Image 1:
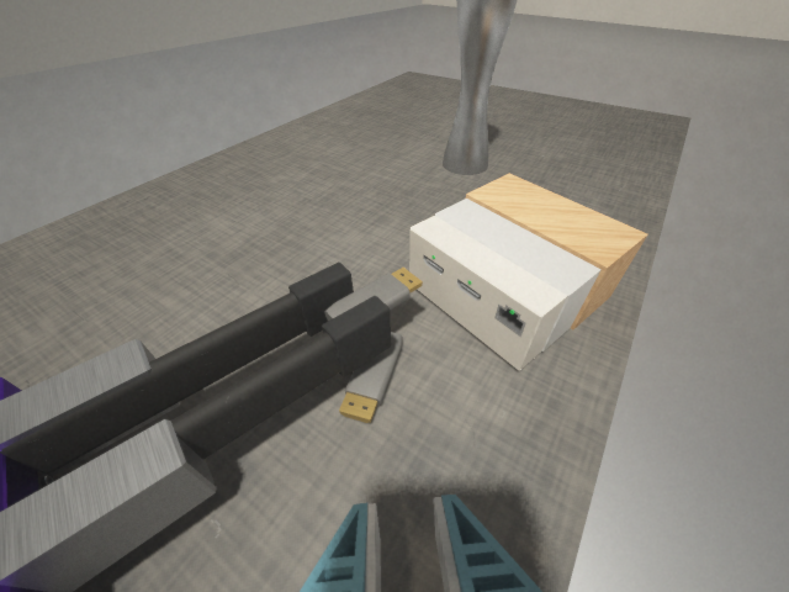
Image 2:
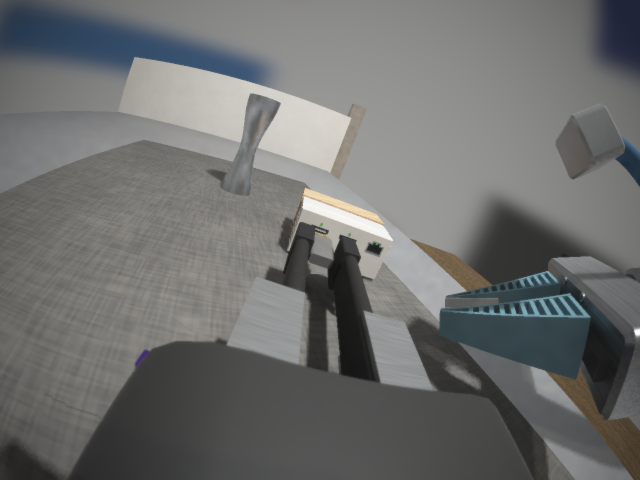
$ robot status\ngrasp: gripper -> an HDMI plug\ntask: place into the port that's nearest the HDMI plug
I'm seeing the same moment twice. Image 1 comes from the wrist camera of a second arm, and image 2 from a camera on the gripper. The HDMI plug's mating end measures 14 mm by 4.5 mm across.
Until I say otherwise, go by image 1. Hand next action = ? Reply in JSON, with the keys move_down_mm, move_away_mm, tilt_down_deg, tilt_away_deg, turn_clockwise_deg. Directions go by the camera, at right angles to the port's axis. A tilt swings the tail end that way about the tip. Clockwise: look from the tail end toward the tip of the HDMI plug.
{"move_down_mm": -0.2, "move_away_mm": 0.0, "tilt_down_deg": 0, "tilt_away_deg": 0, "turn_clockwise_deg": 0}
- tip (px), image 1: (413, 277)
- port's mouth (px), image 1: (433, 265)
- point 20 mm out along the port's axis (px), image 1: (402, 282)
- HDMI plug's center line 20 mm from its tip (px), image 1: (380, 296)
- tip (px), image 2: (319, 236)
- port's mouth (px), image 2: (319, 230)
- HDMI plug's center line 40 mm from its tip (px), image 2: (320, 257)
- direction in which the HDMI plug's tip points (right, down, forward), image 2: [-0.02, -0.34, 0.94]
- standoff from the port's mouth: 13.6 mm
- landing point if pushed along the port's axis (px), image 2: (319, 230)
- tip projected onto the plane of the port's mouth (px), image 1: (433, 265)
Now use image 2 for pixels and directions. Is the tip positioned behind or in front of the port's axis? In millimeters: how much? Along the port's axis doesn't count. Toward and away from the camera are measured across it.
behind, 0.2 mm
